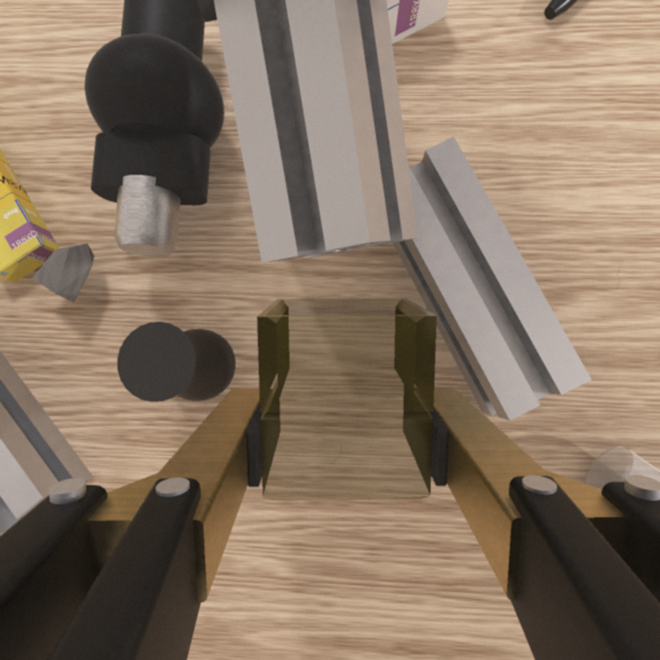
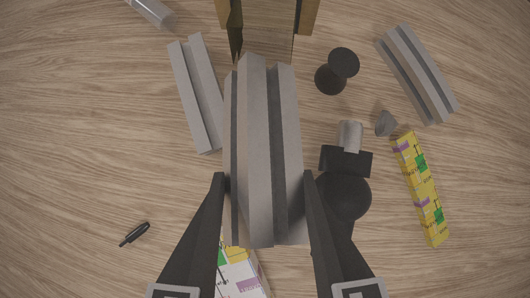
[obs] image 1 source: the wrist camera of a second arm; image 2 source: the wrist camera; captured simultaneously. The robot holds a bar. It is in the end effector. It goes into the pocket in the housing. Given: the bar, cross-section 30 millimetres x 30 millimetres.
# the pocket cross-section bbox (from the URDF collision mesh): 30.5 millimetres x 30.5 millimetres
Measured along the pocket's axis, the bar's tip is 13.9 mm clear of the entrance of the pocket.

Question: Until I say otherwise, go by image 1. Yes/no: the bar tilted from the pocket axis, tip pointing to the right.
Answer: yes

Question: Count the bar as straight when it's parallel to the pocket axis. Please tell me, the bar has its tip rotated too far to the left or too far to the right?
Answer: Too far to the right.

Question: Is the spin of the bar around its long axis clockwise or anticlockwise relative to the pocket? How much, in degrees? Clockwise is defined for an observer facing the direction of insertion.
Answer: clockwise, 31°

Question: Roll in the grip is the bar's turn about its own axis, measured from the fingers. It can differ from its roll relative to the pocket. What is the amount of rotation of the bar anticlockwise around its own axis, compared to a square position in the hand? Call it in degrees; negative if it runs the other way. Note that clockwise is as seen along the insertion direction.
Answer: -30

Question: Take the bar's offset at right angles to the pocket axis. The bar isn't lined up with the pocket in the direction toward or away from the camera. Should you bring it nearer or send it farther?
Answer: Nearer

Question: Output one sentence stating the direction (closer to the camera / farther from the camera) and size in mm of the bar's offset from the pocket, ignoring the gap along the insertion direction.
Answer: The bar is 6 mm farther from the camera.

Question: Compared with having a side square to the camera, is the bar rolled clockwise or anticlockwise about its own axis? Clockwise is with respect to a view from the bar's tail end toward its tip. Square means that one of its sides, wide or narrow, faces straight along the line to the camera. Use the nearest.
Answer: clockwise

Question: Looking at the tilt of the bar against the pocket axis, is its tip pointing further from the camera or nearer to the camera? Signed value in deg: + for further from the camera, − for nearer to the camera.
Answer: -1
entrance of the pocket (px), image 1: (343, 305)
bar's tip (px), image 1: (343, 249)
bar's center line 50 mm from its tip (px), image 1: (310, 43)
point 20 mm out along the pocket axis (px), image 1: (343, 224)
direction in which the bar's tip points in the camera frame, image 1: [0.16, 0.98, 0.14]
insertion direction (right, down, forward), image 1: [0.00, 0.99, 0.17]
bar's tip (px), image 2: (257, 72)
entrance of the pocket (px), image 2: (260, 48)
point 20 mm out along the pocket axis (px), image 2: (256, 75)
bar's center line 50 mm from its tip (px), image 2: (260, 154)
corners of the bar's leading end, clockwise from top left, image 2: (246, 51), (293, 66), (266, 90), (224, 79)
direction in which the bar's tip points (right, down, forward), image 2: [-0.04, -0.96, 0.29]
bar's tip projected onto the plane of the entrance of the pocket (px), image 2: (260, 55)
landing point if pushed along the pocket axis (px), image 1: (343, 303)
